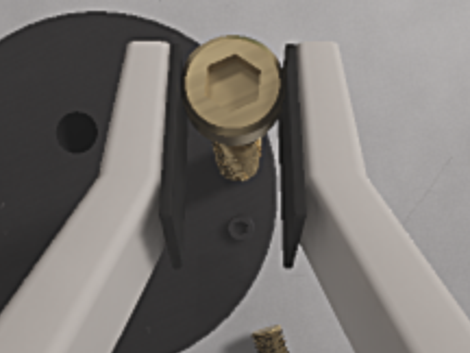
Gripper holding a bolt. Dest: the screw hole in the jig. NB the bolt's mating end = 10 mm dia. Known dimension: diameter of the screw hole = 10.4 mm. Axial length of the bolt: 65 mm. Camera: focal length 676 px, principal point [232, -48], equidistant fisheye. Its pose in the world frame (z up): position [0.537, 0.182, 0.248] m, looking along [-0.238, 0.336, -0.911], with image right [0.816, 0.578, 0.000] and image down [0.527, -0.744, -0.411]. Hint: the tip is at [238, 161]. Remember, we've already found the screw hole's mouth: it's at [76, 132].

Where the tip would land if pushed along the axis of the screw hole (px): [238, 161]

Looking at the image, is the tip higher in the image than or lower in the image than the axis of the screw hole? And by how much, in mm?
Lower, 6.2 mm

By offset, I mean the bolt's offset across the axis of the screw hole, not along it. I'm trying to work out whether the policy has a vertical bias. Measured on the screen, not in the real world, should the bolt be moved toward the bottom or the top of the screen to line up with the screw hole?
Top
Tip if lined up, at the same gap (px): [76, 132]

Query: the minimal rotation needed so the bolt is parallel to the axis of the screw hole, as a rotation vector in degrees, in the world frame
[2, 3, 0]

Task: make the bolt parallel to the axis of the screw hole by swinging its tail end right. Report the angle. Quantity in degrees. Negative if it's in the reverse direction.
1.2
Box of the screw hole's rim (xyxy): [56, 111, 97, 153]

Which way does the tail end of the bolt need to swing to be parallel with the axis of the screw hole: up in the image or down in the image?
Down

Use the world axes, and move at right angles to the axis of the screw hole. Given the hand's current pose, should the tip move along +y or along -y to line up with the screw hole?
-y

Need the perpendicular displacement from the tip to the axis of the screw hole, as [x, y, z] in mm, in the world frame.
[-35.3, -17.4, 0.0]
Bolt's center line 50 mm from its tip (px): [234, 108]
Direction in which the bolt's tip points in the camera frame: [0.02, 0.47, 0.88]

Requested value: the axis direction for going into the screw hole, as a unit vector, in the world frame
[0.00, 0.00, -1.00]
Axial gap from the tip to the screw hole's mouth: 0.4 mm
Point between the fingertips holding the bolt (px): [232, 83]
